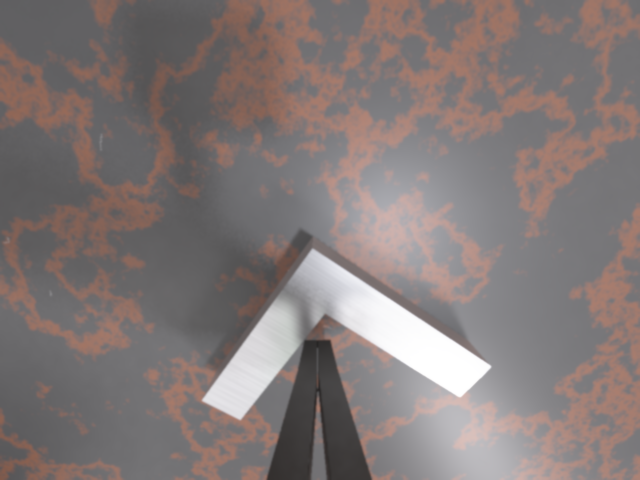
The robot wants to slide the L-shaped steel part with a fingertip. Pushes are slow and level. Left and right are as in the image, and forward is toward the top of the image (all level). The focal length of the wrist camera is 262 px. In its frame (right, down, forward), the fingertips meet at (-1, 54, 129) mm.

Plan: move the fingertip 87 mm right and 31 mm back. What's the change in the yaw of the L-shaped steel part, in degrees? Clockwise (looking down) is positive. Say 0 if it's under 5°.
0
